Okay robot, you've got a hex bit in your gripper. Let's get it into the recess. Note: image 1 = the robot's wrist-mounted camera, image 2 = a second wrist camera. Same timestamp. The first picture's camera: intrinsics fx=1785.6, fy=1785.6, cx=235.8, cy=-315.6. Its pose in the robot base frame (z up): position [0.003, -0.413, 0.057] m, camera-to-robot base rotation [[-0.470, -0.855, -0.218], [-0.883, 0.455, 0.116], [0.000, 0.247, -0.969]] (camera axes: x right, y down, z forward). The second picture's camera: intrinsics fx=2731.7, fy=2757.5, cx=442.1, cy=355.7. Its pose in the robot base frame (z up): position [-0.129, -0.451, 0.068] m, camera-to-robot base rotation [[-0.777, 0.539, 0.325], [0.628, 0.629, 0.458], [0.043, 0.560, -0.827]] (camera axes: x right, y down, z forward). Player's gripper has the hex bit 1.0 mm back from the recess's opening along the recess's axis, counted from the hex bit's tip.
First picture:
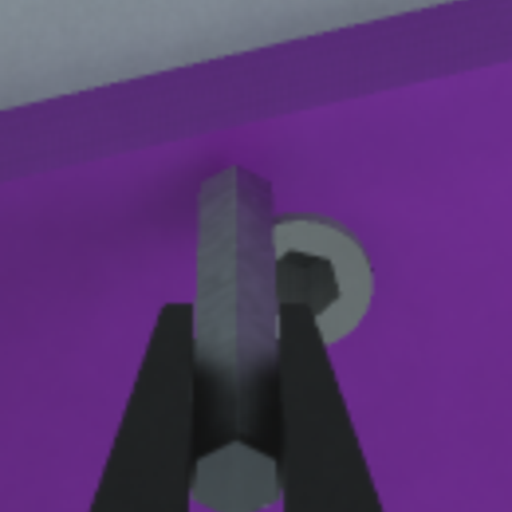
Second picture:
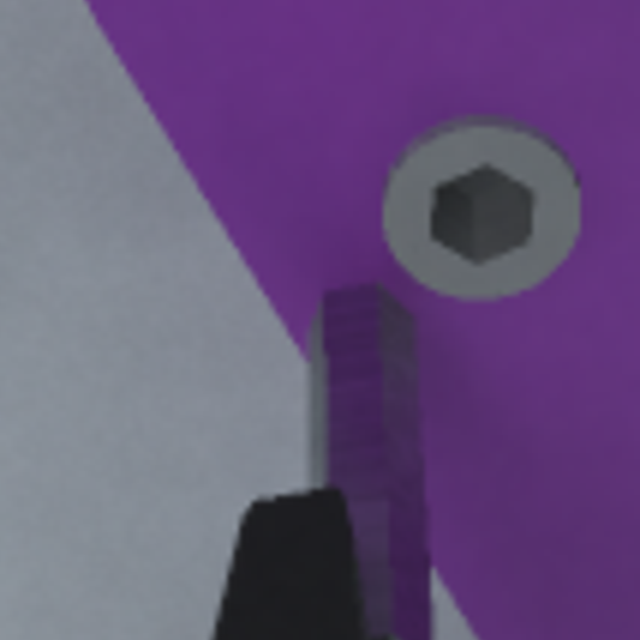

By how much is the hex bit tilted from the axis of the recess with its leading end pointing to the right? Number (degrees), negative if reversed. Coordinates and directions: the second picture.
0
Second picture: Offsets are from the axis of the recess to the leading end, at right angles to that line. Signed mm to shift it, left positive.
-8.3 mm
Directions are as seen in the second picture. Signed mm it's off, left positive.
8.3 mm
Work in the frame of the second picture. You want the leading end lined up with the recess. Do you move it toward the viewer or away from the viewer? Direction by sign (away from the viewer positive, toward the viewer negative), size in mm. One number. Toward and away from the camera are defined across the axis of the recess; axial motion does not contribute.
-6.8
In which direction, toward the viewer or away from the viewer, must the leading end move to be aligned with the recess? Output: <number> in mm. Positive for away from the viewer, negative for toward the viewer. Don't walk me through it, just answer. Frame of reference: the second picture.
-6.8
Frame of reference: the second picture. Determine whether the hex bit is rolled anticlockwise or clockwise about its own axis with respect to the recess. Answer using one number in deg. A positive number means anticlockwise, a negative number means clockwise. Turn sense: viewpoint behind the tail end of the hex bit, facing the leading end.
-15
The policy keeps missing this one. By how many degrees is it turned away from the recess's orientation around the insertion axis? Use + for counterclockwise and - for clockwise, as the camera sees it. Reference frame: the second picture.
-15°
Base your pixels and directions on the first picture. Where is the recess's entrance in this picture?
(299, 286)
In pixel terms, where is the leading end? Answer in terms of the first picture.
(236, 198)
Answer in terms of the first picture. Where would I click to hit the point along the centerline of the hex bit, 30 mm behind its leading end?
(236, 425)
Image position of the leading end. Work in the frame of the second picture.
(360, 322)
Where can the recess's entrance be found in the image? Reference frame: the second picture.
(482, 215)
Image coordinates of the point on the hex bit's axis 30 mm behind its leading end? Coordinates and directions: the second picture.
(370, 621)
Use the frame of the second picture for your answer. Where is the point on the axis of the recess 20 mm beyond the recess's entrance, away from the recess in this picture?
(501, 396)
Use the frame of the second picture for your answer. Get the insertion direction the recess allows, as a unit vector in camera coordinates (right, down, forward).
[-0.04, -0.56, 0.83]
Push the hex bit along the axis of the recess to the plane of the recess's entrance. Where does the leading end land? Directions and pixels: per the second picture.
(360, 313)
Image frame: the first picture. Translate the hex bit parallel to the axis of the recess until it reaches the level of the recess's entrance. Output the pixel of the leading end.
(236, 192)
